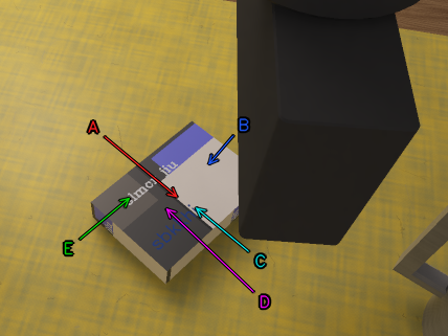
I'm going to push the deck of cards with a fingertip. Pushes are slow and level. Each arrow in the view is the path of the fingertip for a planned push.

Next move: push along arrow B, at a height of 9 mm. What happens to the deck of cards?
It slides along with almost no turn.
